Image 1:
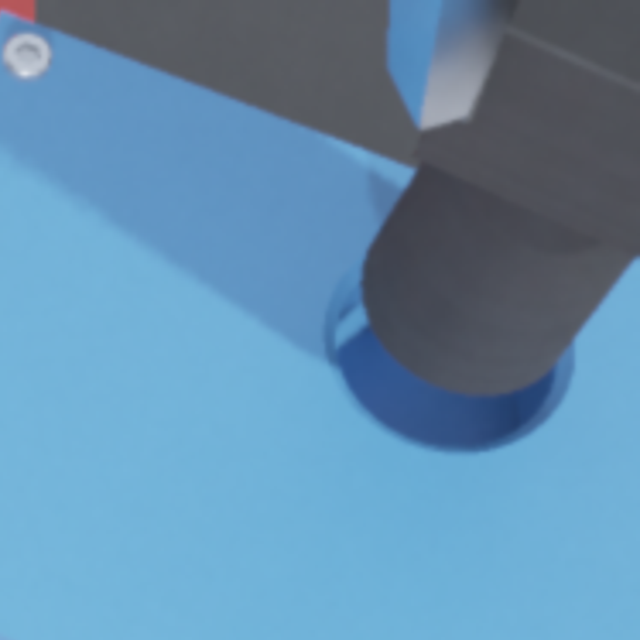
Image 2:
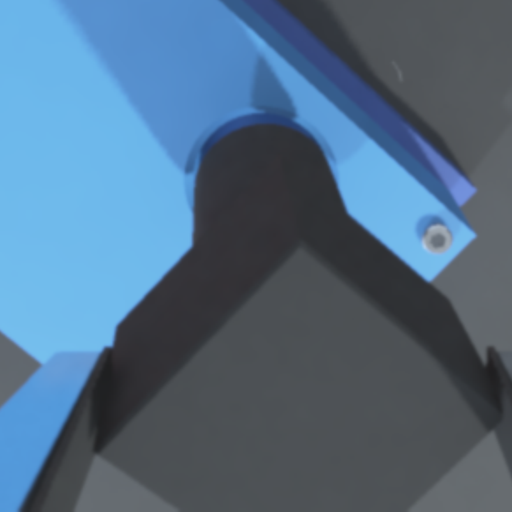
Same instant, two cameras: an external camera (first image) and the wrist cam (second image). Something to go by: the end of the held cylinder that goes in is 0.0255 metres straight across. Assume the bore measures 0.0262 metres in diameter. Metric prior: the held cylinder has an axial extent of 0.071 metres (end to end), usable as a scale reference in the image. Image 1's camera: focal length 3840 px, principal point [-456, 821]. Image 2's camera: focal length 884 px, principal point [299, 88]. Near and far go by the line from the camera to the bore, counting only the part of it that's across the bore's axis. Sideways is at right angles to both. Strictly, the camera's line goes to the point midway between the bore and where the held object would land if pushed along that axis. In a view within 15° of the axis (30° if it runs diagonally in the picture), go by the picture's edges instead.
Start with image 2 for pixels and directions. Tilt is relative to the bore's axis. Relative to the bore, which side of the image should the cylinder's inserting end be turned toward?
Right

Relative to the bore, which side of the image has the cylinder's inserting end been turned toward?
Left

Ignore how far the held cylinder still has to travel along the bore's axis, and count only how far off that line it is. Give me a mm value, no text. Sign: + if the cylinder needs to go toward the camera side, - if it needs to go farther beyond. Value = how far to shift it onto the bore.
-1

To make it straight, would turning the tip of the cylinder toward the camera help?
No

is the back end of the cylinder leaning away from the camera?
yes
